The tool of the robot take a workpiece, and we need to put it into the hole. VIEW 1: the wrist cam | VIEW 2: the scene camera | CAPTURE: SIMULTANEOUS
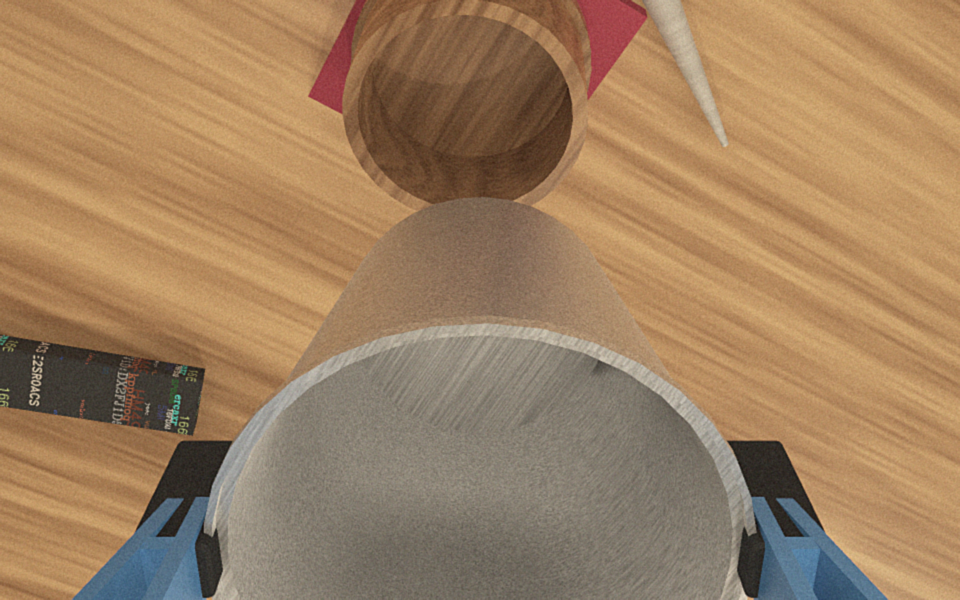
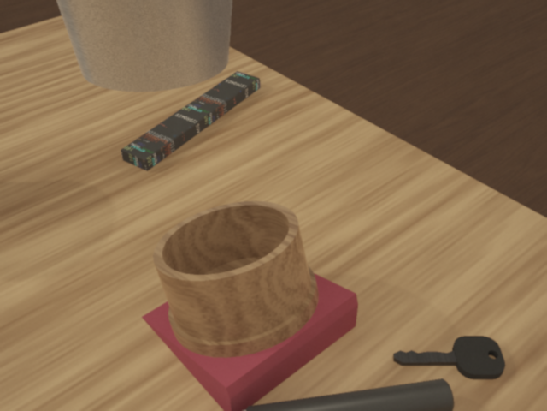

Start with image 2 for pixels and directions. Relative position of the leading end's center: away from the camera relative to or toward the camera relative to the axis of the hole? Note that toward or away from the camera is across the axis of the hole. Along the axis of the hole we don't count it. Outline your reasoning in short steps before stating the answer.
Image 2: leading end at [156, 63], hole at [225, 236]
Image 1: leading end at [480, 322], hole at [464, 118]
Let g be the gap along the axis, d the offset away from image 2's camera, and s the offset to the right in image 2
s ≈ -6.6 mm
In image 2 it looks 63.0 mm out along the axis: 0.88 g + 0.47 d + 0.01 s = 63.0
In image 1 it looks 7.1 mm across the axis (right is positive): -0.77 d - 0.64 s = 7.1
Solving: g = 73.7 mm, d = -3.7 mm
So: Toward
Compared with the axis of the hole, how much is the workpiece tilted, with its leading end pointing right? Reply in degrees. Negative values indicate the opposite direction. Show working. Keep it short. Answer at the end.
Leading end at [156, 63]
10 mm back along its center line: [152, 34]
If it were straight, that would be at [147, 33]
The difference has a component of 4.8 px right
At about 3.05 px/mm, that's 4.8 / 3.05 = 1.6 mm
Its tail end leans asin(1.6 / 10) = 9° that way, so its leading end points left
So: -9
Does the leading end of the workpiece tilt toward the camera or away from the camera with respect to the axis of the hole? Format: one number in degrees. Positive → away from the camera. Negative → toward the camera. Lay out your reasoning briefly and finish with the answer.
If it were straight, the workpiece would be seen about 79° from end-on
It's seen about 70° from end-on
Its tail end leans 79 - 70 = 9° toward the camera, so its leading end points away from the camera
So: +9
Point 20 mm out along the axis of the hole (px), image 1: [460, 160]
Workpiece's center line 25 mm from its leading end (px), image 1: [480, 391]
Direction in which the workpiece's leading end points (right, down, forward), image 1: [0.00, -0.43, 0.90]
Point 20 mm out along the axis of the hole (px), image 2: [213, 192]
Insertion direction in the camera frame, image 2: [0.21, 0.87, 0.44]
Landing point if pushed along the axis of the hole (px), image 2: [210, 245]
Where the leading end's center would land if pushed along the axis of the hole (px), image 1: [492, 131]
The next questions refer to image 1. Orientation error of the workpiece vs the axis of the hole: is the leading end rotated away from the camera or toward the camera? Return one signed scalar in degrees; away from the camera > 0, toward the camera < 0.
+13
